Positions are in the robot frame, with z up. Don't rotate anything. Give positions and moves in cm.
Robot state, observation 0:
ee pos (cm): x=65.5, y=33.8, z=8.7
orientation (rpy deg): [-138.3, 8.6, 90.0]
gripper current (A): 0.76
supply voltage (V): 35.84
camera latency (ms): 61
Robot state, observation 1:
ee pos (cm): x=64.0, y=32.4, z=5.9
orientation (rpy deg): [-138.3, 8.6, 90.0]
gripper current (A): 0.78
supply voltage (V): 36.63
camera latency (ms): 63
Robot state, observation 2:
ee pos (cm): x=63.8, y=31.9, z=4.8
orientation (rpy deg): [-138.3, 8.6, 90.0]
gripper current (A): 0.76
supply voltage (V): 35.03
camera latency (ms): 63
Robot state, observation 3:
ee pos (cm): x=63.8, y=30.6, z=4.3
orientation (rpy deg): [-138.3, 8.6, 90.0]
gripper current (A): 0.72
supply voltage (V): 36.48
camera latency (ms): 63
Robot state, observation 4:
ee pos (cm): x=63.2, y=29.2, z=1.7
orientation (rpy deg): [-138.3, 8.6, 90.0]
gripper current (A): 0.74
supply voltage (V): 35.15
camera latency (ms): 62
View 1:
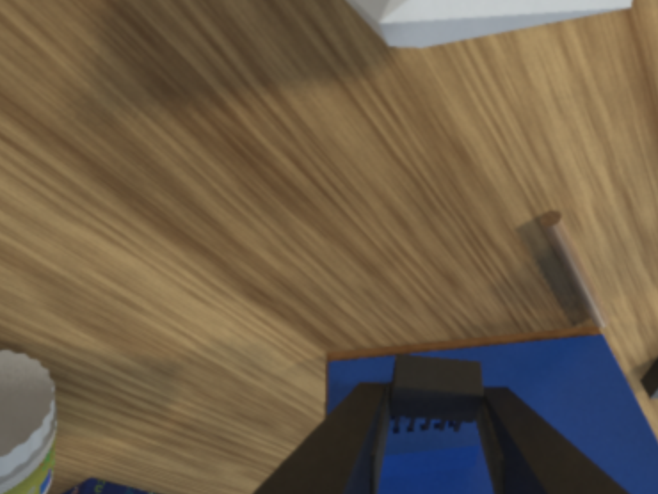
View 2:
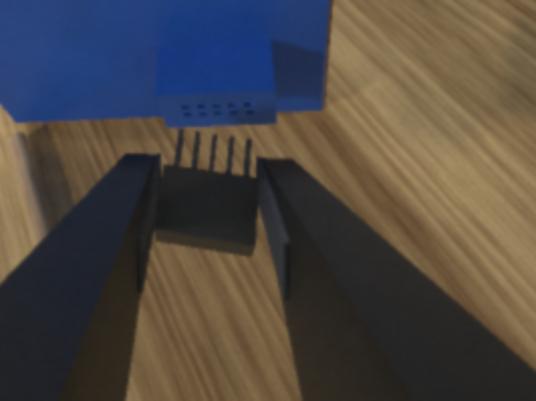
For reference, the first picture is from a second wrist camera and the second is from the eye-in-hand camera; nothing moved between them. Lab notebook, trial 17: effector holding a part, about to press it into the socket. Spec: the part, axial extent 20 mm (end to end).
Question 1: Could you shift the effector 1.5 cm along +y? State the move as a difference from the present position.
x=0.0, y=1.5, z=0.0

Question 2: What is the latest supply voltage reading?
35.15 V
